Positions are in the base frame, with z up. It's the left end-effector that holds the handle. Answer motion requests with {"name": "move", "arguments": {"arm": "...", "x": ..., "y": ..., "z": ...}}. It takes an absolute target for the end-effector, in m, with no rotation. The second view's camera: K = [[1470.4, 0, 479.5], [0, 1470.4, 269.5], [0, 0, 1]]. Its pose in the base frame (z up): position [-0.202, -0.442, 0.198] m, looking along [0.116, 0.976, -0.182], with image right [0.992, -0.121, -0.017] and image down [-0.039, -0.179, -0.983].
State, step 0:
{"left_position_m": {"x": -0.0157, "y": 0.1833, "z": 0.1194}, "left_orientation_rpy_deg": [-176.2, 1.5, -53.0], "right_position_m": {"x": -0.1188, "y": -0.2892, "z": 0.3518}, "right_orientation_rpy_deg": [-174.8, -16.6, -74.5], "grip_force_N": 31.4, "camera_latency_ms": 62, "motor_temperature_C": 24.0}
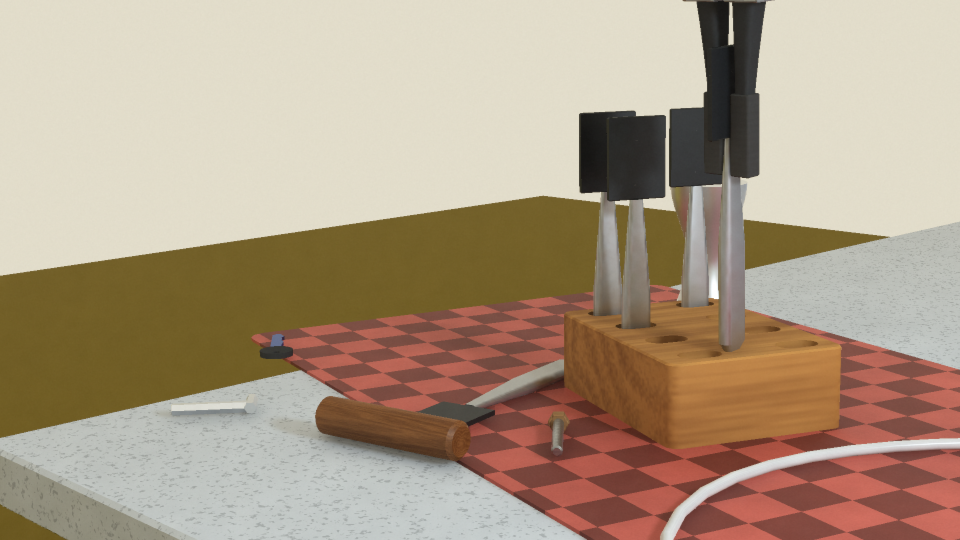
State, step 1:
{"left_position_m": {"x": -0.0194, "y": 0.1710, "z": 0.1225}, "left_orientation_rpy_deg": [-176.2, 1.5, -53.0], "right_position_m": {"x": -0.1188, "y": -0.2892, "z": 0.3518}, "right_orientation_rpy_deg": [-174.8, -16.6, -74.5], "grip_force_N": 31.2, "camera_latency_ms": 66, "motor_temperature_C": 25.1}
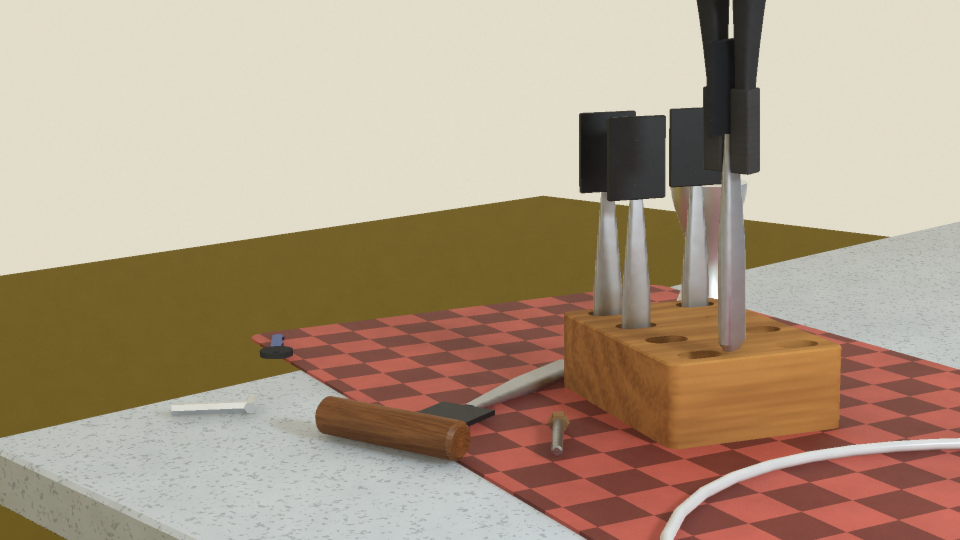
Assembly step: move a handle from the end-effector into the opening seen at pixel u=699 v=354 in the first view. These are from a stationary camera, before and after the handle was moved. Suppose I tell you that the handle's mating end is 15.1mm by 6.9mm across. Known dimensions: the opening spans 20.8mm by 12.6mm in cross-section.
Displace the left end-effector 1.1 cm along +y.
{"name": "move", "arguments": {"arm": "left", "x": -0.0194, "y": 0.1820, "z": 0.1225}}
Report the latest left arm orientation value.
[-176.2, 1.5, -53.0]
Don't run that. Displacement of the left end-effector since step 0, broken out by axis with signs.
{"x": -0.0037, "y": -0.0123, "z": 0.0031}
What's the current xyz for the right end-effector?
{"x": -0.1188, "y": -0.2892, "z": 0.3518}
